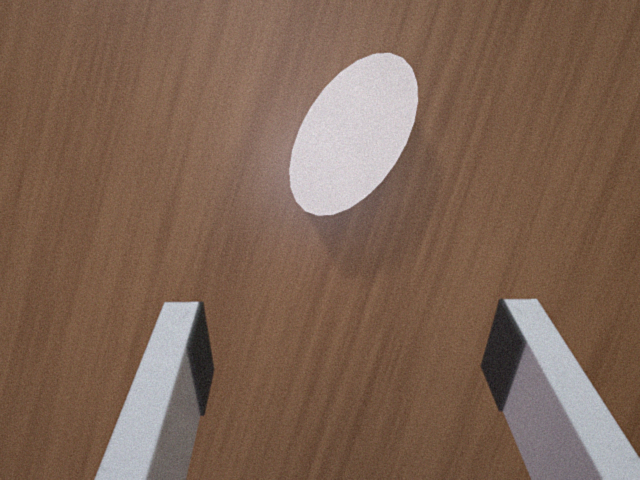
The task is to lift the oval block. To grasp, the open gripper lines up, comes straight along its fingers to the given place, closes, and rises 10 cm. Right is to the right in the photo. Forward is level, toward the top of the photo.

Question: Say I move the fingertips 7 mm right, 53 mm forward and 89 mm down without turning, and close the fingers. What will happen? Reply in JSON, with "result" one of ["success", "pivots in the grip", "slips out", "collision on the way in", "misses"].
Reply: {"result": "success"}
